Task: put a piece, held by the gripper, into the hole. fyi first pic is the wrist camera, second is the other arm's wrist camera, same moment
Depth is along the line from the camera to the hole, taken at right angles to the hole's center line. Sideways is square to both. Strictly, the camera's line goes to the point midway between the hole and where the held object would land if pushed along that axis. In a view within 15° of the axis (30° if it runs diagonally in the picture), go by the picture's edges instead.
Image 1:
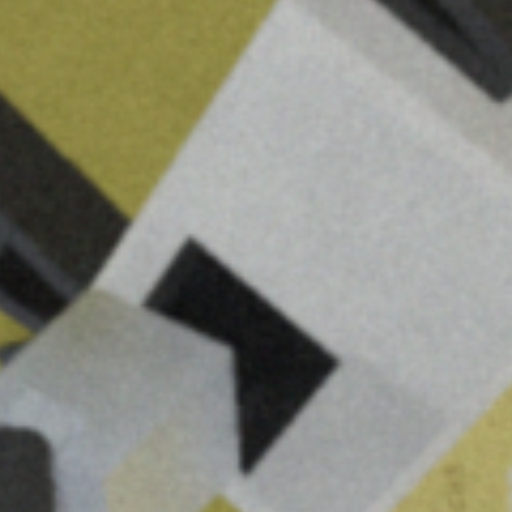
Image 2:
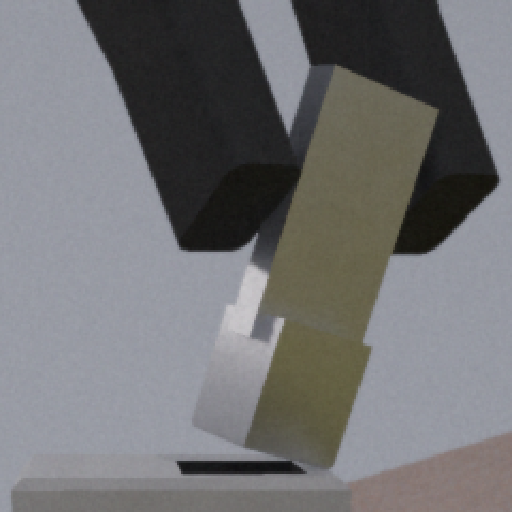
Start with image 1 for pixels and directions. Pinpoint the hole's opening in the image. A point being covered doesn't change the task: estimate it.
[218, 358]
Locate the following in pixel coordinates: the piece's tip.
[169, 374]
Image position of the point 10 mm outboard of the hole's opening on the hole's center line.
[153, 419]
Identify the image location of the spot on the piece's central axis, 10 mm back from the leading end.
[87, 456]
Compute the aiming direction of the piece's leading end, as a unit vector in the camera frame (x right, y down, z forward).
[0.67, -0.58, 0.46]
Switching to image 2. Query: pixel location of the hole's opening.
[239, 467]
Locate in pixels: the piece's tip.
[259, 447]
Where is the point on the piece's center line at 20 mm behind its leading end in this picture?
[311, 285]
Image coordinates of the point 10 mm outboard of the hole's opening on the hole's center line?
[240, 384]
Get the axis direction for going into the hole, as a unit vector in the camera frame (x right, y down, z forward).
[0.01, 0.99, 0.14]
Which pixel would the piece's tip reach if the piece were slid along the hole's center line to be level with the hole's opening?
[259, 468]
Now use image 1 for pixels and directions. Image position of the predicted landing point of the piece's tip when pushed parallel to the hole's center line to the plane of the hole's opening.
[186, 359]
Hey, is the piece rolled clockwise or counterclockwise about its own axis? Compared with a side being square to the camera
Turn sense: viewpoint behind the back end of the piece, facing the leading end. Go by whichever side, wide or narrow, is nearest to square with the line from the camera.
counterclockwise
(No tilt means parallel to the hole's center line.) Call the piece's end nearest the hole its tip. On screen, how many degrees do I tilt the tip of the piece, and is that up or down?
2°, down
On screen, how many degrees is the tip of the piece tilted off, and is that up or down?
2°, up
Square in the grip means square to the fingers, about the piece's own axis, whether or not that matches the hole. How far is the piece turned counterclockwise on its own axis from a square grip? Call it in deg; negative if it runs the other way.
-1
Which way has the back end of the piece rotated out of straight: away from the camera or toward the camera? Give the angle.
Away from the camera, 17°
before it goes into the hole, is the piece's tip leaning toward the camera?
yes
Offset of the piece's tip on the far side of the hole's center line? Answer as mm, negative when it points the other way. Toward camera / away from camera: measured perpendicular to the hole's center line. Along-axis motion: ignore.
+2.5
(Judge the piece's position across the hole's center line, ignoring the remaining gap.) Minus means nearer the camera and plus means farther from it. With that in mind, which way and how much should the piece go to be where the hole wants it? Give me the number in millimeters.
-2.5 mm
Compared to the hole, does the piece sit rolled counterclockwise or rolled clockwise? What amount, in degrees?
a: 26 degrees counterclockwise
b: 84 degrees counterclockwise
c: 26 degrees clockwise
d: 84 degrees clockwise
a
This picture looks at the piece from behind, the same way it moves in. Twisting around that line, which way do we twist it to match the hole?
Clockwise.
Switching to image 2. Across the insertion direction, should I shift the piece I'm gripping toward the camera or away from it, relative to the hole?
I should shift it away from the camera.
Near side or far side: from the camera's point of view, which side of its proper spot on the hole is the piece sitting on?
Near side
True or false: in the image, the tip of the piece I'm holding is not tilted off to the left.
False
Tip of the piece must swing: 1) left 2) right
2
